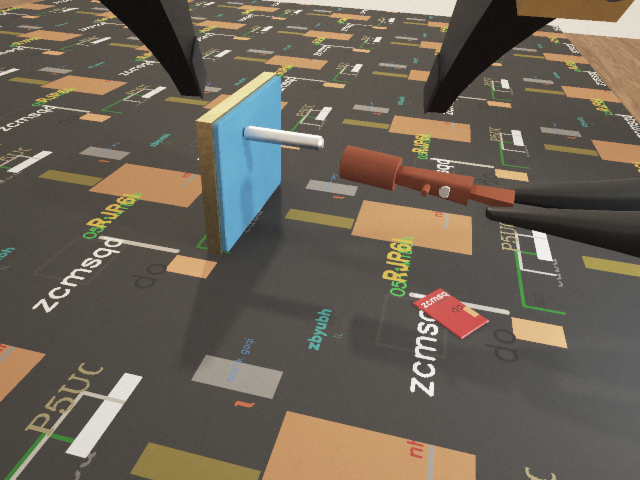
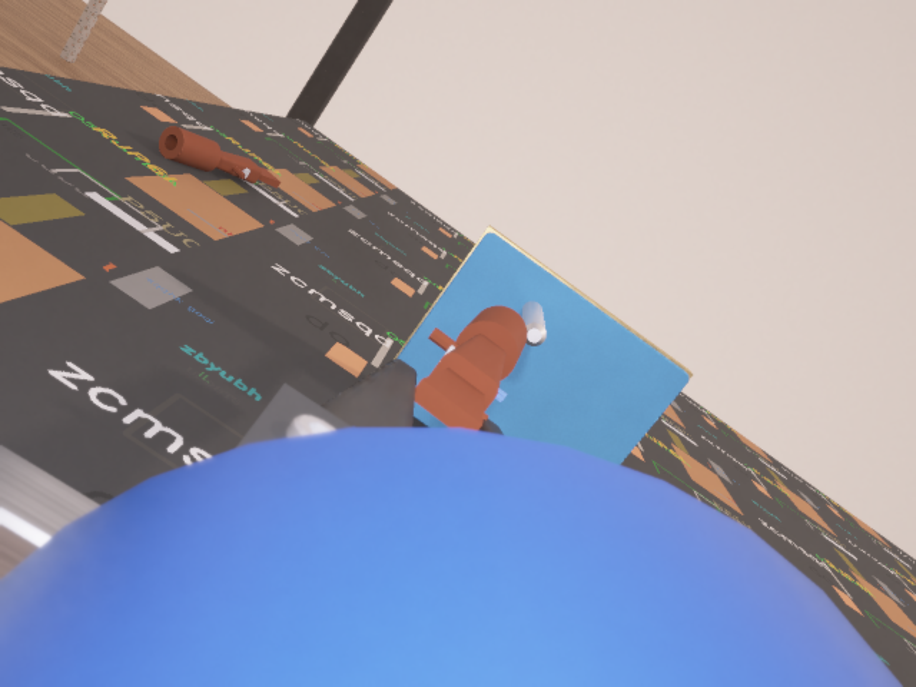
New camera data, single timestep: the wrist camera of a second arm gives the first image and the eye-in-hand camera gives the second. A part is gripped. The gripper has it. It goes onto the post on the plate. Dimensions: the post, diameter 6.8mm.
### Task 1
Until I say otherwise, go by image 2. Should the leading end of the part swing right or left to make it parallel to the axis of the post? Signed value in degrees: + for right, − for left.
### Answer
-6

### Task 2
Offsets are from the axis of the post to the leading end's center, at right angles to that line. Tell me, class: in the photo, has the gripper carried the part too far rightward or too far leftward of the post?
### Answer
It has carried it too far leftward.

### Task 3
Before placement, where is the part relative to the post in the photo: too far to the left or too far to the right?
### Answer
It's too far to the left.

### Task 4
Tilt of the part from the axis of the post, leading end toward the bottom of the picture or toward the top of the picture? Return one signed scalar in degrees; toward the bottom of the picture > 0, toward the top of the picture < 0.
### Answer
1

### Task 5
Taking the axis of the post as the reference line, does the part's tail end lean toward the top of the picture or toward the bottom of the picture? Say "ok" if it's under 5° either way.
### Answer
ok

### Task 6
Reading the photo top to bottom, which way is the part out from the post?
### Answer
Toward the top
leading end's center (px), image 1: (344, 161)
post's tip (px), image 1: (323, 143)
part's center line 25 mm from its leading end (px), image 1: (398, 174)
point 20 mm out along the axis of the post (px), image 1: (365, 149)
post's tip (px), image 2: (534, 335)
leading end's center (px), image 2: (498, 333)
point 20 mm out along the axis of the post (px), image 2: (535, 352)
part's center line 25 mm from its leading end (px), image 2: (485, 353)
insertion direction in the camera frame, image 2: [0.08, -0.22, 0.97]
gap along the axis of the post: 13 mm
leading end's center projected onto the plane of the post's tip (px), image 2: (500, 324)
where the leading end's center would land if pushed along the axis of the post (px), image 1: (317, 157)

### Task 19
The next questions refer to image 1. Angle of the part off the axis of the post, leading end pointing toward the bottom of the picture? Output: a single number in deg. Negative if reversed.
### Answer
-4

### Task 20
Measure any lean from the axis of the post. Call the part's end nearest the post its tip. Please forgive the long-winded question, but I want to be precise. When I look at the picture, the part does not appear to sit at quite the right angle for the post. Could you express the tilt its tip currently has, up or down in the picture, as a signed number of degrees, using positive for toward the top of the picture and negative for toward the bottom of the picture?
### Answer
+4°

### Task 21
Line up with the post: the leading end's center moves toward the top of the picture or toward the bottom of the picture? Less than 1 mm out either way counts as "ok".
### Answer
up

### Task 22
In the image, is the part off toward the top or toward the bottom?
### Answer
Bottom
